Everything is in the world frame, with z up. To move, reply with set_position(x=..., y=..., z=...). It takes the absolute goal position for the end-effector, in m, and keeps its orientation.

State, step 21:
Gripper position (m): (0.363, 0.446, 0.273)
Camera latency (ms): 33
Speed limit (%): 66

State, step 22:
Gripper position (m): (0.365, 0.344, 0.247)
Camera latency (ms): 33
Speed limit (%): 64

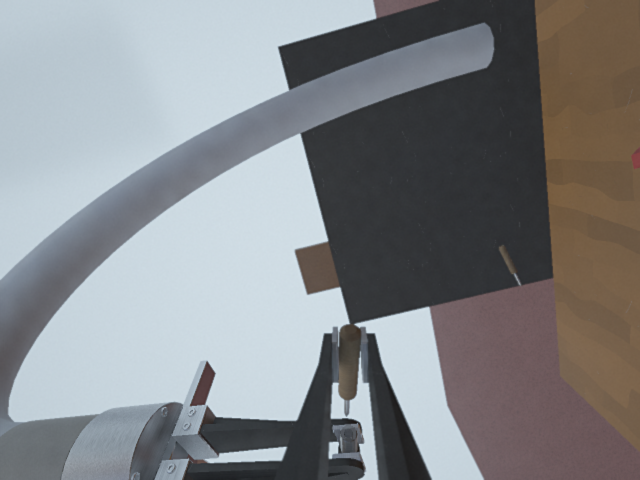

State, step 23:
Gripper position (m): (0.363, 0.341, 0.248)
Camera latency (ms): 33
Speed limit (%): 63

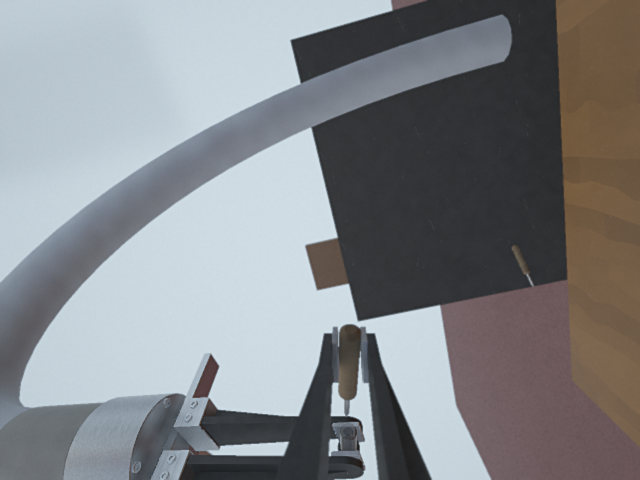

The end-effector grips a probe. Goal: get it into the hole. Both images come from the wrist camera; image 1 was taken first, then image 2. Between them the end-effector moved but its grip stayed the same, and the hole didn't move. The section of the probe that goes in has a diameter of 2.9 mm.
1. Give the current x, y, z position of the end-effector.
(0.363, 0.341, 0.248)
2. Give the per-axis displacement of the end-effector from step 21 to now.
(0.000, -0.105, -0.025)
